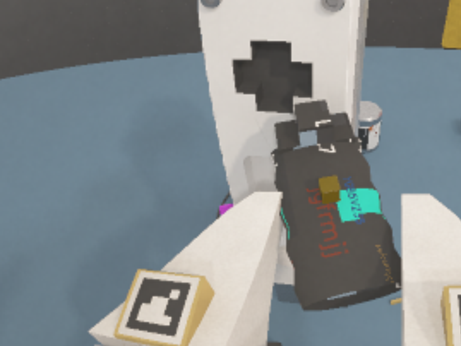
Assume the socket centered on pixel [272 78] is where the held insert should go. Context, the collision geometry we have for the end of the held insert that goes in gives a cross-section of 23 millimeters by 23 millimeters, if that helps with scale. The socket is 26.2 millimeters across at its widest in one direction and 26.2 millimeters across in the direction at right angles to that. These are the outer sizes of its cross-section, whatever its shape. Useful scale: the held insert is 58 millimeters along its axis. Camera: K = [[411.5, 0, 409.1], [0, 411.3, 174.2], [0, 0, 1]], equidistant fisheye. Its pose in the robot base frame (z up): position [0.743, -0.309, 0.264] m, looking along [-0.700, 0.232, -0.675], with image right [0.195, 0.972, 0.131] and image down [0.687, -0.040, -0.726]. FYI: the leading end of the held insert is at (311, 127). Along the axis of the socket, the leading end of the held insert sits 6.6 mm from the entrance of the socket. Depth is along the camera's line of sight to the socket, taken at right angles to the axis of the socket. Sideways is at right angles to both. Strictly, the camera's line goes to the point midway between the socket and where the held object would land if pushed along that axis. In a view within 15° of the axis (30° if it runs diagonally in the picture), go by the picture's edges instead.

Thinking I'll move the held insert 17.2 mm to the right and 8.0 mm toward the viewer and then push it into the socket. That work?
No. That move goes the wrong way. Tilt the held insert's tail end 20.0° to the left, pivoting on its tip. Move the held insert 17.2 mm to the left and 8.0 mm toward the viewer. Then guide it straight in.
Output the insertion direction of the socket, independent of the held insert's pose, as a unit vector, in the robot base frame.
[-0.98, 0.18, 0.00]
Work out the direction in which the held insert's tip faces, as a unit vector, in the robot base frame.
[-0.98, -0.15, 0.12]
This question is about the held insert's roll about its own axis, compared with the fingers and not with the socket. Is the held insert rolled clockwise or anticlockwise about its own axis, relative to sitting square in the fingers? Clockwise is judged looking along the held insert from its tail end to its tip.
clockwise
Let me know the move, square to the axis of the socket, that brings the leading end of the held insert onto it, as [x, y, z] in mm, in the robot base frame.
[-2.4, -13.3, 13.3]
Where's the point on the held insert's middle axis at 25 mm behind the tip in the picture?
(326, 189)
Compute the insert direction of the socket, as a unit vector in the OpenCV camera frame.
[-0.02, -0.68, 0.73]
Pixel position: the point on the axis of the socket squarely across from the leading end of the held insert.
(267, 89)
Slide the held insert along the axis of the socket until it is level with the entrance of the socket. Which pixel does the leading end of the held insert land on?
(314, 115)
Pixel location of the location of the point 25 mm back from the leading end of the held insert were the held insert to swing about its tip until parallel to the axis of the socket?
(296, 182)
